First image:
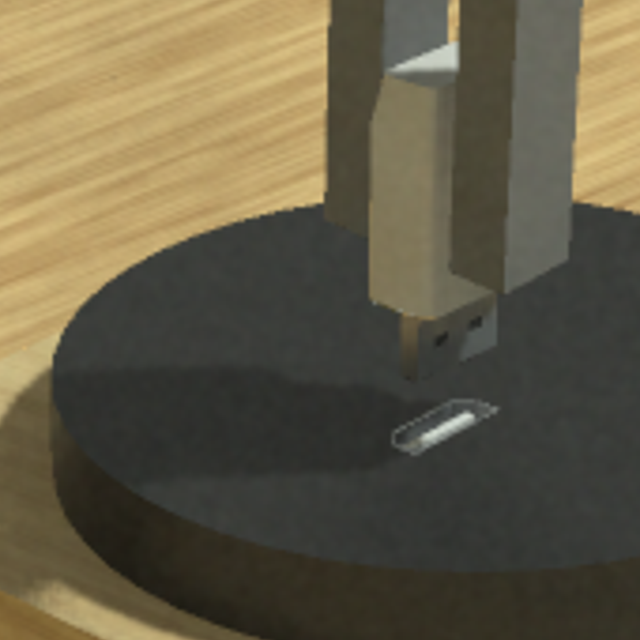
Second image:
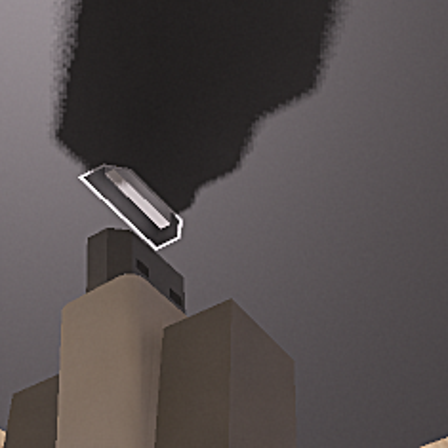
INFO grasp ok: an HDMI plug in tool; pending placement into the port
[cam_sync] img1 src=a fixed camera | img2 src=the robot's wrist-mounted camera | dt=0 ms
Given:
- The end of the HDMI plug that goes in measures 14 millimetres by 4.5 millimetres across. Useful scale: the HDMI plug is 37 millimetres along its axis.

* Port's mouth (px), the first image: (439, 424)
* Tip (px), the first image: (442, 360)
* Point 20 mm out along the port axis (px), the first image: (444, 273)
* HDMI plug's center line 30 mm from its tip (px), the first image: (447, 122)
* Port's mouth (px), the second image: (137, 204)
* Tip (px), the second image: (141, 261)
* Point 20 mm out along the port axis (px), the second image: (131, 347)
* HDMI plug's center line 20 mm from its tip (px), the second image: (145, 419)
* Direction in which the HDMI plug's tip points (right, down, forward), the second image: [-0.09, -0.55, 0.83]
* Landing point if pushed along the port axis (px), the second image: (144, 206)
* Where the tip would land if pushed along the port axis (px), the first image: (440, 421)

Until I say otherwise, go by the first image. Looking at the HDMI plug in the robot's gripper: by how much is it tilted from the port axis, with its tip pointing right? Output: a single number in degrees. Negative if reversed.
0

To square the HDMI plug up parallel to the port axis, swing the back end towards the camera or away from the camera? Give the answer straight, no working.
Towards

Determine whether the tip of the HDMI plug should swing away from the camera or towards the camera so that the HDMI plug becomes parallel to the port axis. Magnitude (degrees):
Away, 3°
